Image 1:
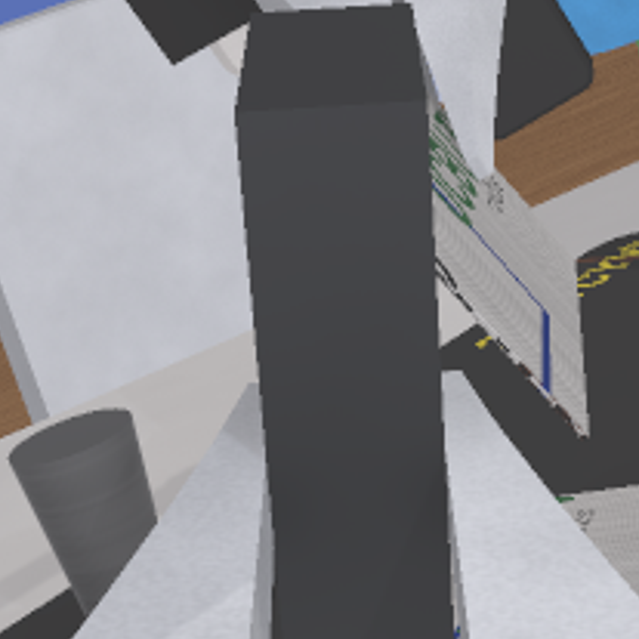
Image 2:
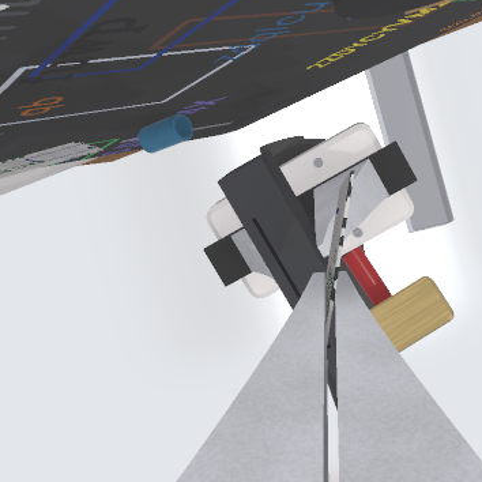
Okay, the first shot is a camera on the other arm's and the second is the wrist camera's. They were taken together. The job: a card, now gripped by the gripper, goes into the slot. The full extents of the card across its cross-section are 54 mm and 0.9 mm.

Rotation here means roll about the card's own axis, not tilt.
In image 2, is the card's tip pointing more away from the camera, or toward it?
away
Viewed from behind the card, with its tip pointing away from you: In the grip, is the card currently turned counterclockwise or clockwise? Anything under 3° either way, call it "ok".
clockwise
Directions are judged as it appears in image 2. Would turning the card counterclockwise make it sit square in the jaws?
yes
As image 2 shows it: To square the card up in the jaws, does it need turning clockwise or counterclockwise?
counterclockwise
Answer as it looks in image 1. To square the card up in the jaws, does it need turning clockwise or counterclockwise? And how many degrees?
11.9° clockwise
